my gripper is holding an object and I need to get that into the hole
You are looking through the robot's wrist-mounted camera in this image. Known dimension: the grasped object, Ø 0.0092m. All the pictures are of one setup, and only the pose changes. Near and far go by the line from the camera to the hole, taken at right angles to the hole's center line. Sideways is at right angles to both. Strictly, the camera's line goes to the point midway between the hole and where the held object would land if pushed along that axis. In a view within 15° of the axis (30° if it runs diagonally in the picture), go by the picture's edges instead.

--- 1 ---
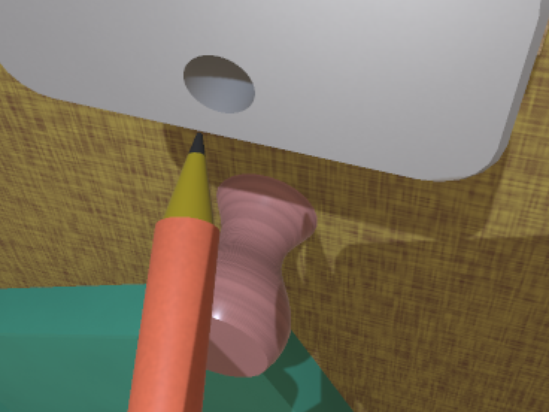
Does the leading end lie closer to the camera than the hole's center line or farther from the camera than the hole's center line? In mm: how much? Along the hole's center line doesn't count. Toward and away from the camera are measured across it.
7.0 mm farther
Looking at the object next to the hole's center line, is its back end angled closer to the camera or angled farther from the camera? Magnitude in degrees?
8° farther
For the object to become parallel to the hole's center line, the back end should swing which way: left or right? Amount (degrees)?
18° left
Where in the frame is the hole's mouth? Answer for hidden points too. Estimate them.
[218, 85]
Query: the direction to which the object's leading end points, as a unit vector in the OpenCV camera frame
[0.08, -0.86, 0.50]

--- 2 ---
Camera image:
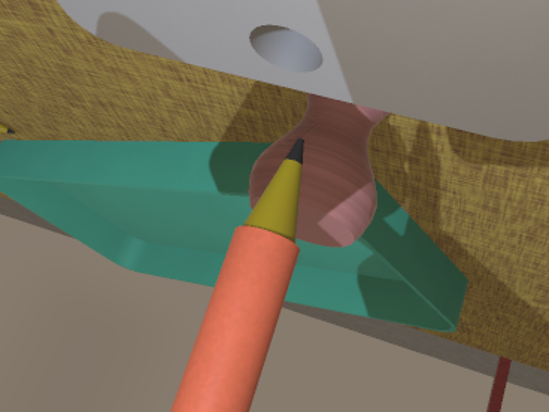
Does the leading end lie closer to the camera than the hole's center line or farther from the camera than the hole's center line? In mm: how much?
3.5 mm farther
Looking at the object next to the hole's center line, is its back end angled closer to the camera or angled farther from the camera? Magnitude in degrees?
1° farther
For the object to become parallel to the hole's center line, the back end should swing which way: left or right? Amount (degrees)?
2° left
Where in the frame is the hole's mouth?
[285, 49]
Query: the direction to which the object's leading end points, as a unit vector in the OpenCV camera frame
[0.32, -0.87, 0.38]

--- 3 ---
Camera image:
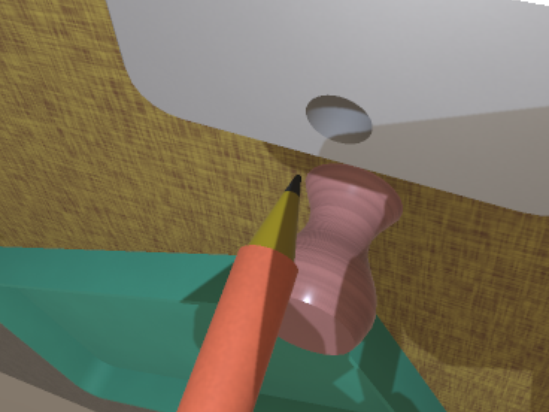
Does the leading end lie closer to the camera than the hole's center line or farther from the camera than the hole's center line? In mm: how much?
2.9 mm farther
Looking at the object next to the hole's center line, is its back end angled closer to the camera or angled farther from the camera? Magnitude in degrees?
2° farther
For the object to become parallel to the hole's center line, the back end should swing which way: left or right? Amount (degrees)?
4° left
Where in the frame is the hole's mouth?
[338, 120]
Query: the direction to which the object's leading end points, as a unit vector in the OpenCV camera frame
[0.32, -0.77, 0.56]

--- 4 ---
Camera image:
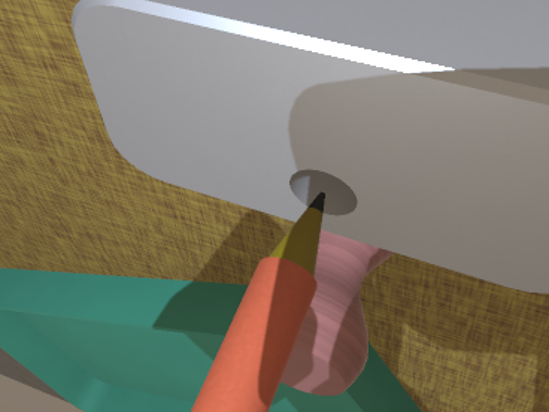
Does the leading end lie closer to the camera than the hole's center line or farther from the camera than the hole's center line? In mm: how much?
0.0 mm
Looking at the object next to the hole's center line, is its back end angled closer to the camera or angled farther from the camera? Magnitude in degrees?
0°
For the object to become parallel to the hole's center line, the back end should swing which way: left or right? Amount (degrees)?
0°
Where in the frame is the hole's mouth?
[322, 193]
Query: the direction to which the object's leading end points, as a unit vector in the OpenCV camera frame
[0.39, -0.72, 0.58]

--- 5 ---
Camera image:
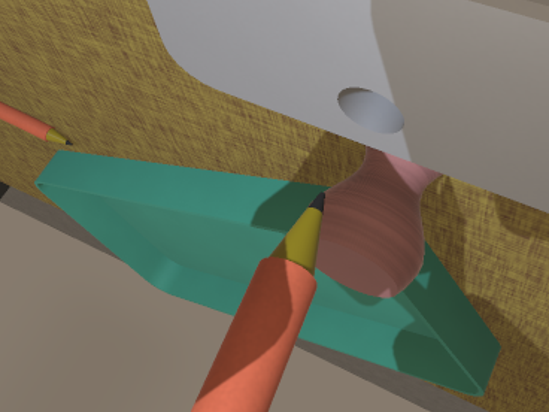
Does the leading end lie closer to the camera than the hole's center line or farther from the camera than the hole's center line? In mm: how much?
7.3 mm farther
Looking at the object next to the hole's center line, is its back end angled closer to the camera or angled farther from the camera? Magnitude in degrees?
10° closer
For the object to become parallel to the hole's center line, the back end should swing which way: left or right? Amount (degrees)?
4° left
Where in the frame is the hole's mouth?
[370, 111]
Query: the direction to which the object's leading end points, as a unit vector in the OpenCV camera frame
[0.39, -0.72, 0.58]

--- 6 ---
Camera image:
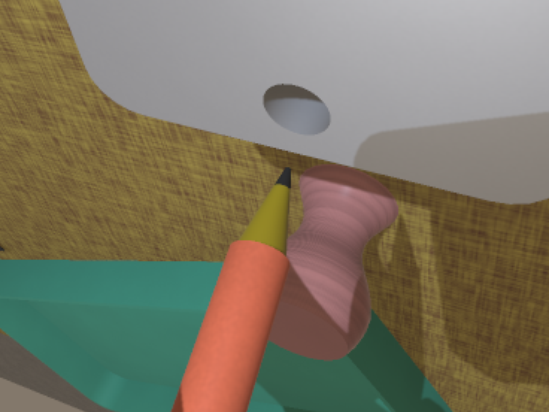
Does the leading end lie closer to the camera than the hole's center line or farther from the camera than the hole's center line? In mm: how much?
4.5 mm farther
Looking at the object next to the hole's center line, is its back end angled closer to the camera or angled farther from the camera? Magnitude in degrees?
3° farther
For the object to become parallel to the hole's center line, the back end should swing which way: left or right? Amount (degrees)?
6° left
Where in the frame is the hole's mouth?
[296, 110]
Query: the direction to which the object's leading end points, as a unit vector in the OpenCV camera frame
[0.30, -0.79, 0.54]

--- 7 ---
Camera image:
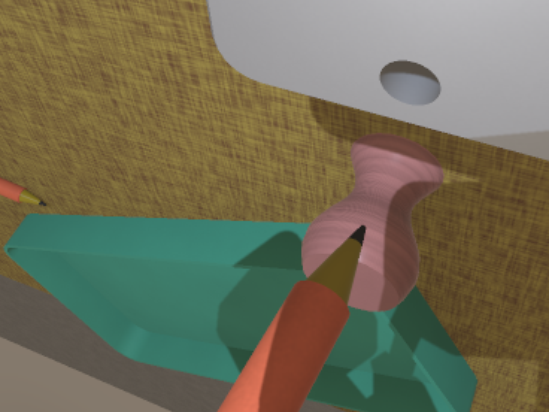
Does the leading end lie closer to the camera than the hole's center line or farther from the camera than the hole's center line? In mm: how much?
1.5 mm farther
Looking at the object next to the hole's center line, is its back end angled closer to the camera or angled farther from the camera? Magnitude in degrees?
5° closer
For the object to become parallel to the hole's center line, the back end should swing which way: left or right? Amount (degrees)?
6° right
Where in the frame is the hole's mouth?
[409, 83]
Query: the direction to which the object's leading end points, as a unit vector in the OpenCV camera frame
[0.50, -0.63, 0.59]

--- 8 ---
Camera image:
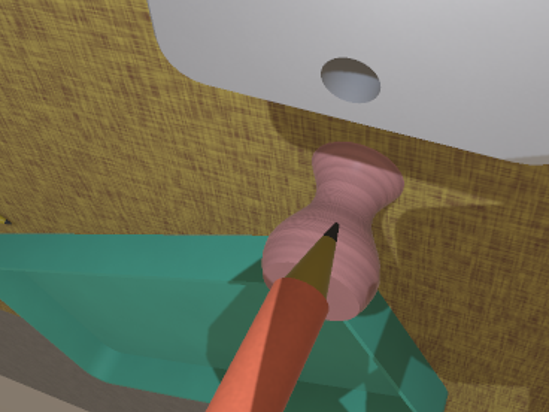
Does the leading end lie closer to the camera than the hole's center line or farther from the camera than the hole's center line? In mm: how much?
4.6 mm farther
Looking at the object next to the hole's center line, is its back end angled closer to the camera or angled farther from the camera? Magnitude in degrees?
6° closer
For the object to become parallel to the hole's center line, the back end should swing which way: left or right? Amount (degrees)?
4° right
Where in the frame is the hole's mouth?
[350, 81]
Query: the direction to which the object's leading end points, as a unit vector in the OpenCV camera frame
[0.43, -0.63, 0.65]
